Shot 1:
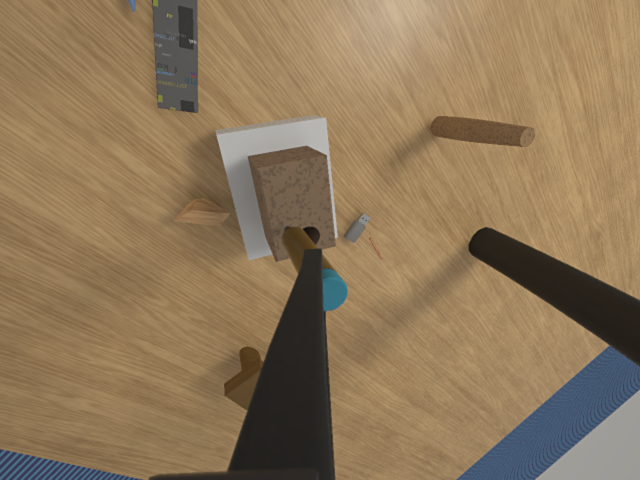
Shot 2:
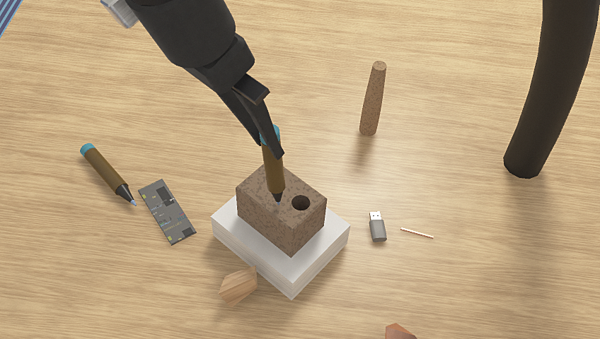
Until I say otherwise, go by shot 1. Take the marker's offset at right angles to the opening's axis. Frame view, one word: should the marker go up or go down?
down
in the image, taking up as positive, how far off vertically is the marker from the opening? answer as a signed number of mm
+12 mm
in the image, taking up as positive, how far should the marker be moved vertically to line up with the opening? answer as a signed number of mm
-12 mm
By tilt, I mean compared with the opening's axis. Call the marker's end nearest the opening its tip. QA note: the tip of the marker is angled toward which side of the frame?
Right
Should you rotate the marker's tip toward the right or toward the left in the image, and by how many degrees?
Toward the left, 2°
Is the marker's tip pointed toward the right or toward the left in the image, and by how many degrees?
Toward the right, 2°
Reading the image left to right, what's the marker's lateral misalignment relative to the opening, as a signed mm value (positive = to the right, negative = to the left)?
-19 mm
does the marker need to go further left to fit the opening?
no
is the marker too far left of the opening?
yes
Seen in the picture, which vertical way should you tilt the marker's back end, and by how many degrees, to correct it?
Down, 5°
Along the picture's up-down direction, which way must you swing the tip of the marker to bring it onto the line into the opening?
Upward
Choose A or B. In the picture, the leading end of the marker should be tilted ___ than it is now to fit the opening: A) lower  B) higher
B
